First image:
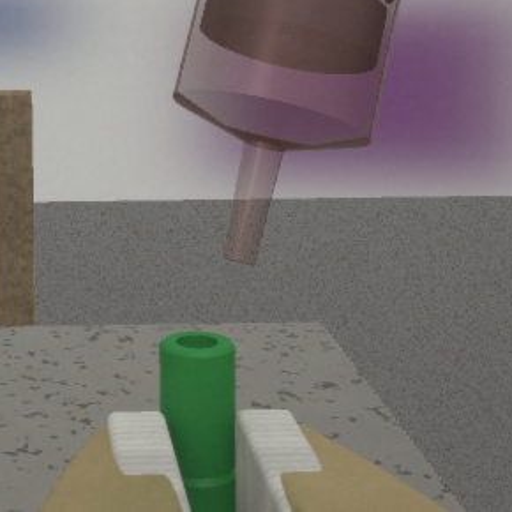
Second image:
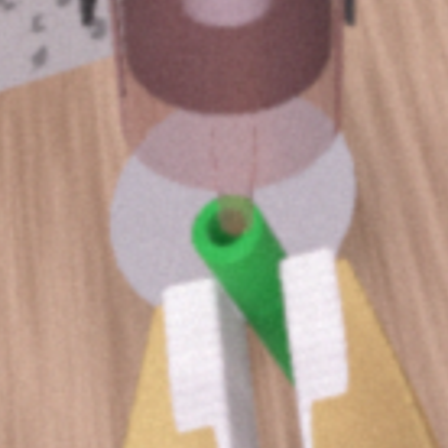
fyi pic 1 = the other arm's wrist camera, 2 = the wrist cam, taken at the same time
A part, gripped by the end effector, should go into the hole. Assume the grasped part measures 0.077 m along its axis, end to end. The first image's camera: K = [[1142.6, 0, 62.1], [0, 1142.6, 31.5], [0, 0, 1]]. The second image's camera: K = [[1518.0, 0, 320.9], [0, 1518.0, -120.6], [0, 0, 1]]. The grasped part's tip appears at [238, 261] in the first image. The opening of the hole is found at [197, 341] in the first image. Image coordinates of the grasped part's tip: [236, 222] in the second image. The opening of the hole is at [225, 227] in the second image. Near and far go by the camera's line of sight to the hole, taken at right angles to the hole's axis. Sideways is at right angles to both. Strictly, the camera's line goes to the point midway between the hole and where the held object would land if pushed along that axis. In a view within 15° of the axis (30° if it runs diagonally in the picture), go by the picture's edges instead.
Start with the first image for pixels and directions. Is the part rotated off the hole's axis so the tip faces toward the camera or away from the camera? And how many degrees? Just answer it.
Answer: Toward, 17 degrees
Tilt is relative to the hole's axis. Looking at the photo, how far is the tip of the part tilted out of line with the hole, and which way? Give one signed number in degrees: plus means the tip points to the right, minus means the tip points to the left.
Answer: -13°
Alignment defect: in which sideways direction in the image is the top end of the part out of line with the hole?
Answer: Right
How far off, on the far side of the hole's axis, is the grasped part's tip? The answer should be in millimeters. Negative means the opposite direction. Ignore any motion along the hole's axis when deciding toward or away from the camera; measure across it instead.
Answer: -4.9
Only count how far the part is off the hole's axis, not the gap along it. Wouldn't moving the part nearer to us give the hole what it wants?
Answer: No
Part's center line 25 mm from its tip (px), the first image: [287, 42]
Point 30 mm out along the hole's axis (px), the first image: [194, 76]
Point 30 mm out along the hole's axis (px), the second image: [137, 94]
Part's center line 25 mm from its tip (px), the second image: [228, 40]
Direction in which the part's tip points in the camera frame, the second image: [0.00, 0.83, 0.56]
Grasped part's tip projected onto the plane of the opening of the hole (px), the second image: [263, 263]
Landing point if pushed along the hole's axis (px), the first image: [238, 357]
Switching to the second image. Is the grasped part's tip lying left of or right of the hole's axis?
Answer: Right
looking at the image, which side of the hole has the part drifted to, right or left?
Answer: right
